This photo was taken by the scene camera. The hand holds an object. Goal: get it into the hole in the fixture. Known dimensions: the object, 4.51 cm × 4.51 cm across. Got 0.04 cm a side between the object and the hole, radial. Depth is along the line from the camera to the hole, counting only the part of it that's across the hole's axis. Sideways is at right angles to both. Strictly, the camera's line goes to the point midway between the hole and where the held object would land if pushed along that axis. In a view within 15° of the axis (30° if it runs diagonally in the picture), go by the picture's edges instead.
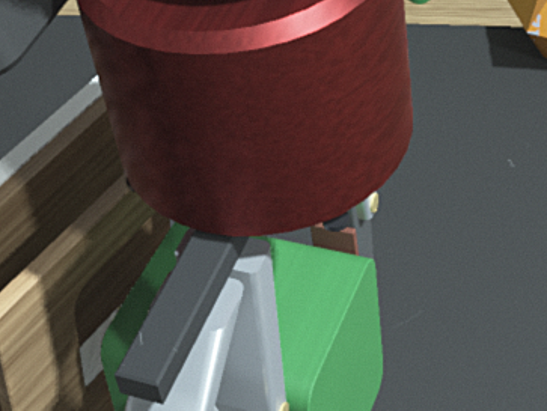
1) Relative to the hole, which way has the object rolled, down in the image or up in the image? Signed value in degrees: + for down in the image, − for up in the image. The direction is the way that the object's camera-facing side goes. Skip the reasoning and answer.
-4
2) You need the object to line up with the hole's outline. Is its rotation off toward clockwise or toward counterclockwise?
It's off toward clockwise.
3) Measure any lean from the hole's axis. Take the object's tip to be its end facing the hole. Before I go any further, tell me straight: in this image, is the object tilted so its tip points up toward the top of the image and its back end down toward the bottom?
No
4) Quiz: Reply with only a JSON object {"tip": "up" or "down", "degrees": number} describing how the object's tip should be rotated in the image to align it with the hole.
{"tip": "up", "degrees": 17}
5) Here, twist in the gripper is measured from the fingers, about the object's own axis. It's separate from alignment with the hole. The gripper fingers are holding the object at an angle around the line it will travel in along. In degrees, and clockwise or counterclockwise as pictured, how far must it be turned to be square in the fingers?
4 degrees, counterclockwise
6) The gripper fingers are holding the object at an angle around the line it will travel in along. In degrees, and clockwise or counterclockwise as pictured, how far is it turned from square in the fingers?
4 degrees, clockwise
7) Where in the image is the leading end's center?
(156, 338)
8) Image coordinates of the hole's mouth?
(141, 289)
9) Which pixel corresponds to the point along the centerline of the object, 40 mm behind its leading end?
(309, 376)
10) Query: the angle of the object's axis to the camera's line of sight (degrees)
67°
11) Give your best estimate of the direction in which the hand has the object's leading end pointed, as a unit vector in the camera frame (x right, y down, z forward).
[-0.92, -0.14, 0.37]
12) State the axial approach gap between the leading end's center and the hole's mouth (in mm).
9.1 mm
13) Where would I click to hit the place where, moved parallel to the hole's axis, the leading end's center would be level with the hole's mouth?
(127, 319)
